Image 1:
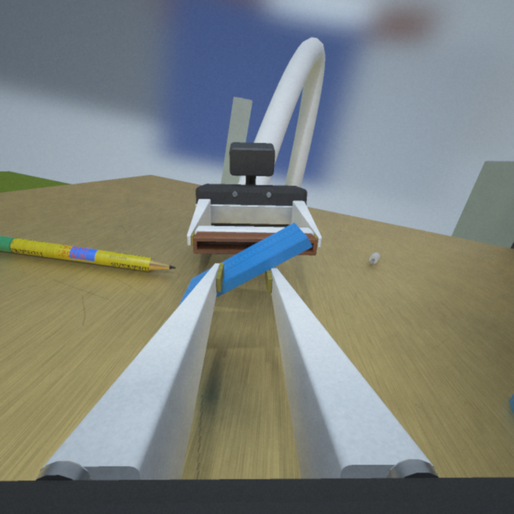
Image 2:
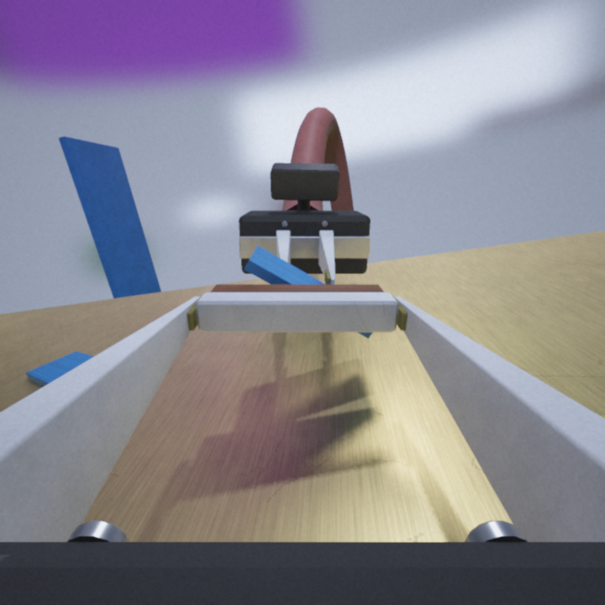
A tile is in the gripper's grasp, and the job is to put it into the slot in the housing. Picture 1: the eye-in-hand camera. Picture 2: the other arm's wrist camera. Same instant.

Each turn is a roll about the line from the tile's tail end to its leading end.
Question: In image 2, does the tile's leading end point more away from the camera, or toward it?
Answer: toward

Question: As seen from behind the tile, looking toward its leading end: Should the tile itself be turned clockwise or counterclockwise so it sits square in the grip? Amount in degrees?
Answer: clockwise, 30.6 degrees

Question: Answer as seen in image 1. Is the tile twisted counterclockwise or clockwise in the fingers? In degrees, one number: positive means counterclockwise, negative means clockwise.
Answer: 30.6

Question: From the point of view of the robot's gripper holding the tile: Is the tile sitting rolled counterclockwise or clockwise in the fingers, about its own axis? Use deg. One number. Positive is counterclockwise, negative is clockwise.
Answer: 30.6
